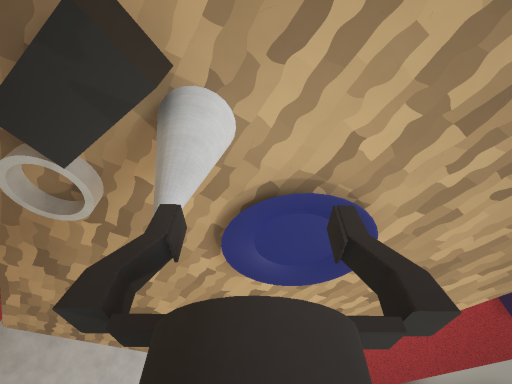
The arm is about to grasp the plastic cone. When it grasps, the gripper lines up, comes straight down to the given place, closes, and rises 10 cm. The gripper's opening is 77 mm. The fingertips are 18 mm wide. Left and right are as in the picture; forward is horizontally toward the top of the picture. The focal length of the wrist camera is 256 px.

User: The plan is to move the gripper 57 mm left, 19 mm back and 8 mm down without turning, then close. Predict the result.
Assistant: It's held firmly, and lifts cleanly.

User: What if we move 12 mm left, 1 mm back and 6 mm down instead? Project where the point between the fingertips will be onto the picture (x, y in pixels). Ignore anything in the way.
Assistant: [235, 210]

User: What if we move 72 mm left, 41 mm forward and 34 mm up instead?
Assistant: [33, 207]

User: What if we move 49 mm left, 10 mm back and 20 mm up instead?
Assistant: [158, 259]

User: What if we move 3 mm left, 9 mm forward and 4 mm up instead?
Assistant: [251, 210]
